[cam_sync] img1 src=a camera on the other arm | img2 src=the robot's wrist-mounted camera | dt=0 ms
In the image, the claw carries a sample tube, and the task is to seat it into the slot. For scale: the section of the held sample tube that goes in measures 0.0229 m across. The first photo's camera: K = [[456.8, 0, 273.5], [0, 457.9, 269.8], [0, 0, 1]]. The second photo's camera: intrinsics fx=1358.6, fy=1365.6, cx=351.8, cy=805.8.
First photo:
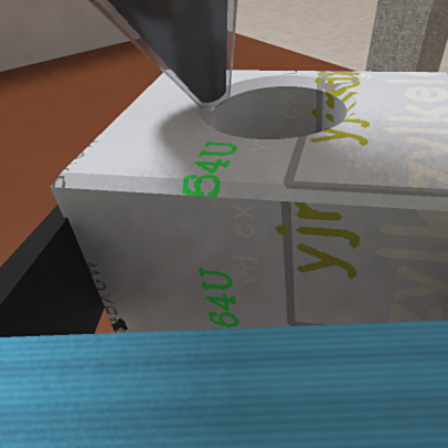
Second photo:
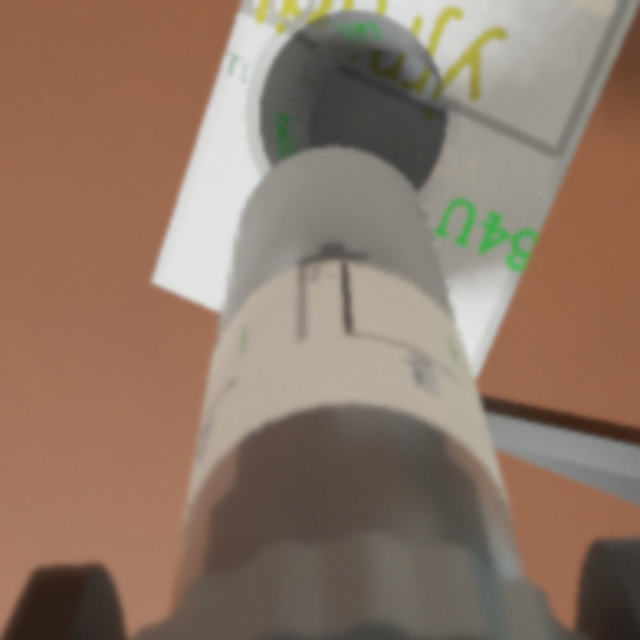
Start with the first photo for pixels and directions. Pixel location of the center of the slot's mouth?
(277, 103)
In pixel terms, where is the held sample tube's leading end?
(213, 98)
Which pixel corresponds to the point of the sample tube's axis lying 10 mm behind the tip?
(191, 39)
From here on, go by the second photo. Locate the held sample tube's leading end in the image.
(331, 211)
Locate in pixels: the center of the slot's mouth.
(351, 118)
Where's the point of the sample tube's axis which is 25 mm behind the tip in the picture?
(334, 269)
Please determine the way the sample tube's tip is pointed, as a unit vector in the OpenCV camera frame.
[-0.02, -0.60, 0.80]
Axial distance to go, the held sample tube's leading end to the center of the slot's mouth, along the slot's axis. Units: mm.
1.3 mm
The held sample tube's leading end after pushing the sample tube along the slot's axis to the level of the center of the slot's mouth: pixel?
(332, 211)
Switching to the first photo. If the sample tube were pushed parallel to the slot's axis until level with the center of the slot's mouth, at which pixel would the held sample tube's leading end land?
(214, 106)
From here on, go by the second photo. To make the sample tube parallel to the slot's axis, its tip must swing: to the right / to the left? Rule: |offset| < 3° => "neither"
right
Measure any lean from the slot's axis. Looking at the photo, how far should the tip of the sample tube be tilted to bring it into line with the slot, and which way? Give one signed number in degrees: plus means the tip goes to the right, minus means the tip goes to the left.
6.0°
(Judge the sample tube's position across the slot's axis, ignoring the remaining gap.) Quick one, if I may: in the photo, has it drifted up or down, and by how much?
Down, 10.4 mm
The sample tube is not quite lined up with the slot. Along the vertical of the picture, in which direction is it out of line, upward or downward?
Downward
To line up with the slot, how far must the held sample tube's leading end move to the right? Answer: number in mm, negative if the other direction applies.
2.4
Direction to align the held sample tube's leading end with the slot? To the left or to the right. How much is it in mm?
right, 2.4 mm
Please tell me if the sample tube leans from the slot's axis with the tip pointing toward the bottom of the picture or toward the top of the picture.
up
